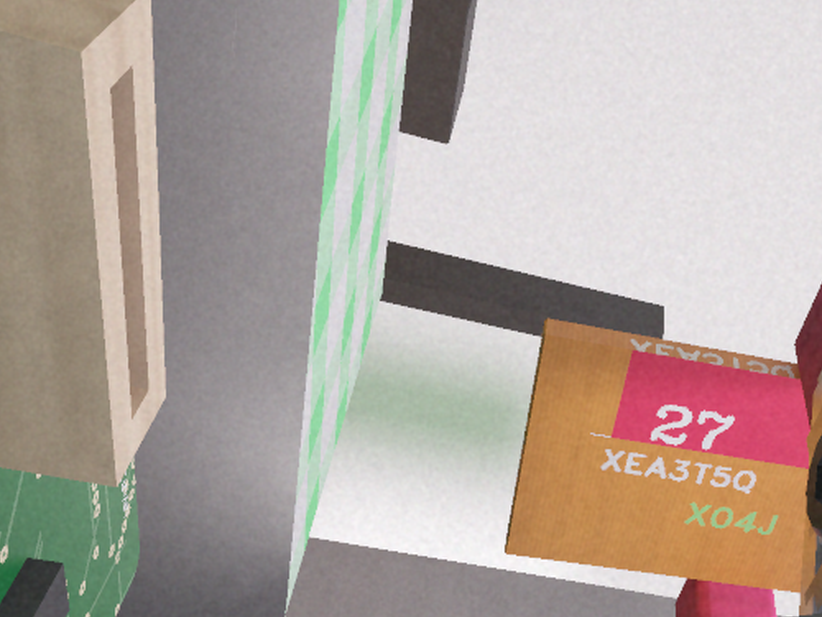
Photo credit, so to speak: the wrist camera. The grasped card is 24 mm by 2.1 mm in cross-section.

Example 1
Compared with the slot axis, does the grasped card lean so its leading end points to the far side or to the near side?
Far side
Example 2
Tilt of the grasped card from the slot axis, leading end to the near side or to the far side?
Far side
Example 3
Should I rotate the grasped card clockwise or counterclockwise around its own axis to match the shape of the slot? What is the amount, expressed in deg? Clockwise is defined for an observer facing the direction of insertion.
0°
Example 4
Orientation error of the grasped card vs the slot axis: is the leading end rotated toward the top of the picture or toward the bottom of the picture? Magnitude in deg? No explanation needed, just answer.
Down, 3°
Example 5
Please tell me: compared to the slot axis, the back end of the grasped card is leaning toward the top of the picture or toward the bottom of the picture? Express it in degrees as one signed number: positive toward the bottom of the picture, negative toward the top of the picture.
-3
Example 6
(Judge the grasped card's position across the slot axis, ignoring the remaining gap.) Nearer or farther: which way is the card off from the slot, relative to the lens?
Farther
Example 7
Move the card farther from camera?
No
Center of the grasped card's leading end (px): [522, 445]
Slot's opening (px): [132, 259]
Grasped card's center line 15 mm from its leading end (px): [700, 472]
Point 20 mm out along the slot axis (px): [437, 326]
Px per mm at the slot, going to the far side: 5.0
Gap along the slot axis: 28 mm
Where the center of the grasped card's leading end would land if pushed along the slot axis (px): [151, 372]
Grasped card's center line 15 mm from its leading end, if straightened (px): [697, 480]
